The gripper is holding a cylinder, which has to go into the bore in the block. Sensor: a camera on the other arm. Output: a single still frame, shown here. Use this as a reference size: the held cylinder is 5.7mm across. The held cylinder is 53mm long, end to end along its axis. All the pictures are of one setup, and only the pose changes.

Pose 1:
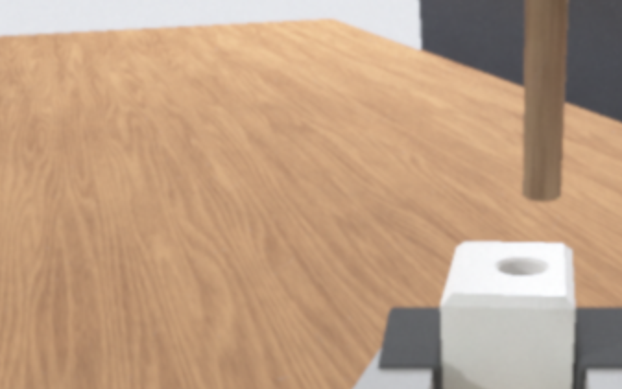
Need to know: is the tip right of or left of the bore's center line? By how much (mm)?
right, 2.8 mm
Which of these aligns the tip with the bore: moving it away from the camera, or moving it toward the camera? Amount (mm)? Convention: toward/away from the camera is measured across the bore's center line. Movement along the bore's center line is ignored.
away, 2.7 mm
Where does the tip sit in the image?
(541, 196)
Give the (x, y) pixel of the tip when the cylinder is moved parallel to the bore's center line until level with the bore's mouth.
(539, 272)
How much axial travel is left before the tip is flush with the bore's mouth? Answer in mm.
12.1 mm

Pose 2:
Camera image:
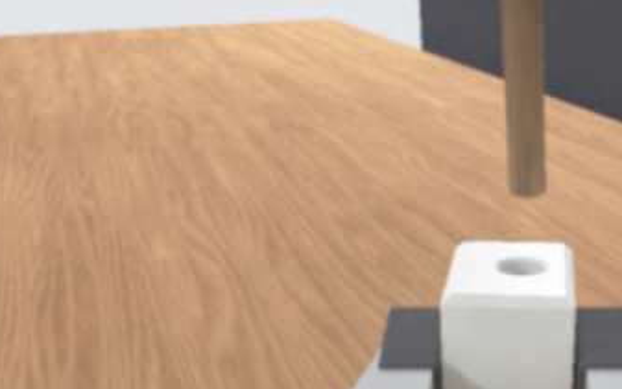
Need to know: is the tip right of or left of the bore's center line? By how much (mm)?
right, 0.7 mm
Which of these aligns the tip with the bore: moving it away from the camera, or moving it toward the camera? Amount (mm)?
toward, 1.8 mm
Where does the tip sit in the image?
(527, 193)
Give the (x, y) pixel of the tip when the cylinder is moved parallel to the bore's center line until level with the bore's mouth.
(526, 262)
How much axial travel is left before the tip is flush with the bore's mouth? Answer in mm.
11.2 mm

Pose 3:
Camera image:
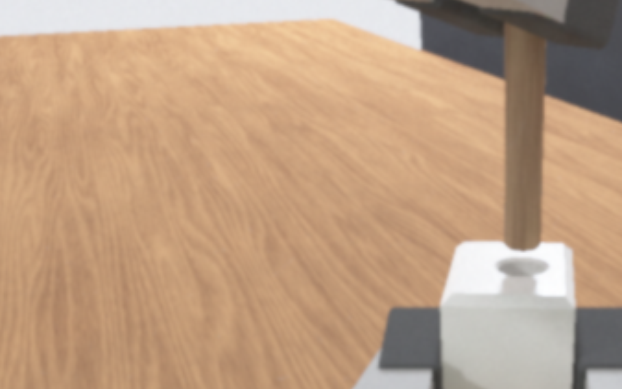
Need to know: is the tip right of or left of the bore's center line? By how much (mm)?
0.0 mm
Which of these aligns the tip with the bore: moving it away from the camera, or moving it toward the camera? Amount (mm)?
0.0 mm
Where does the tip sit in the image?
(522, 246)
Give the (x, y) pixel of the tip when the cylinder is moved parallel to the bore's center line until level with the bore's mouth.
(522, 266)
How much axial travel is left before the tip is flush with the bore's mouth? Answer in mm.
3.3 mm

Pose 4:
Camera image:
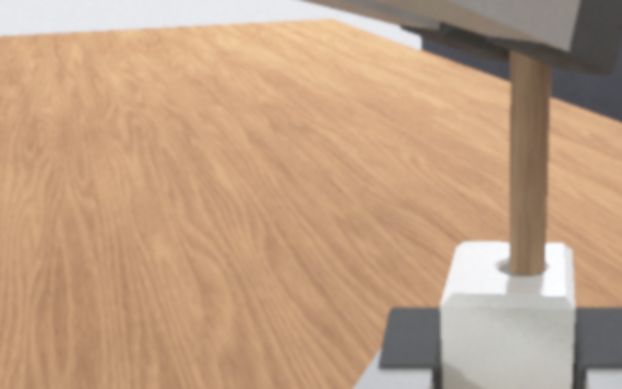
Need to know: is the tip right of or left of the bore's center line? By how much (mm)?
right, 0.8 mm
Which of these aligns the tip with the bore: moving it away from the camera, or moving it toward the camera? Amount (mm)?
away, 1.9 mm
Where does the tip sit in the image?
(527, 269)
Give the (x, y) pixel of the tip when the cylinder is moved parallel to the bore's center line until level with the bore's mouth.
(527, 270)
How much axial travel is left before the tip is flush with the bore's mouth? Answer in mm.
0.1 mm

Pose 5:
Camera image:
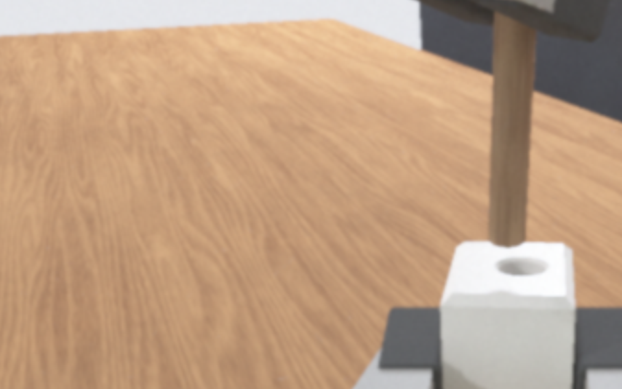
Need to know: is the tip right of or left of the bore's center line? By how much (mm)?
left, 2.5 mm
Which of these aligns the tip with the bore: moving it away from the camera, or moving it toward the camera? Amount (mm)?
away, 3.2 mm
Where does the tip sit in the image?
(506, 242)
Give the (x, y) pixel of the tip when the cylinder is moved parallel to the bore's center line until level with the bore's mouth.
(506, 273)
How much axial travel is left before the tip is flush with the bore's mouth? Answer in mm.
5.1 mm

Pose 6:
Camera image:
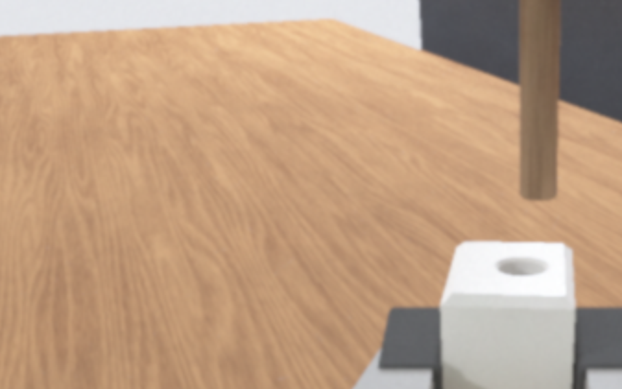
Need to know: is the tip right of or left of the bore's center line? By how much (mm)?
right, 2.3 mm
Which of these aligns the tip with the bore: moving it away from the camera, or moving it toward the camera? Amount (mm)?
toward, 2.9 mm
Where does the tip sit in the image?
(538, 197)
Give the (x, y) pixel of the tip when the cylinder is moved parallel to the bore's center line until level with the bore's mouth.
(537, 259)
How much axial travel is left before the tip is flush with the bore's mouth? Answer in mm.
10.3 mm

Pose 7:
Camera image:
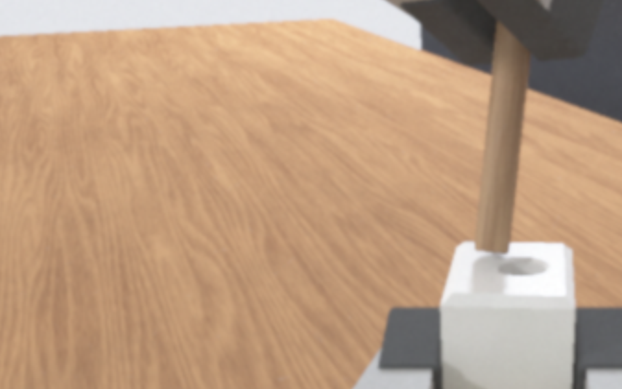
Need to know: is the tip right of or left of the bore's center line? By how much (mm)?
left, 4.9 mm
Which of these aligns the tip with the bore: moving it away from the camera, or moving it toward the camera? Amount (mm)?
toward, 3.1 mm
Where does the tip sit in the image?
(491, 252)
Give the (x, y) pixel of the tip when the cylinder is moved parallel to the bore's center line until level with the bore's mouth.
(491, 258)
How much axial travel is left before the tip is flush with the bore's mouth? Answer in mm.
1.0 mm

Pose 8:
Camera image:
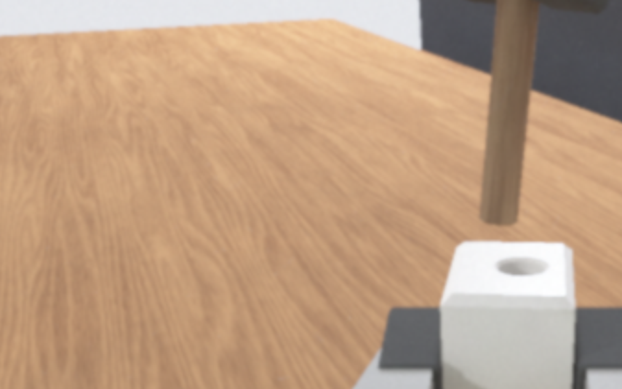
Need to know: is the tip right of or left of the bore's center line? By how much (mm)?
left, 3.7 mm
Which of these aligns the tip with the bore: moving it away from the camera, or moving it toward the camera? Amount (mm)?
away, 4.1 mm
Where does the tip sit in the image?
(498, 221)
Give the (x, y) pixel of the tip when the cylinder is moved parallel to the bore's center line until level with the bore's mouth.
(498, 275)
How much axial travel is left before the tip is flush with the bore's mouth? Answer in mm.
8.6 mm
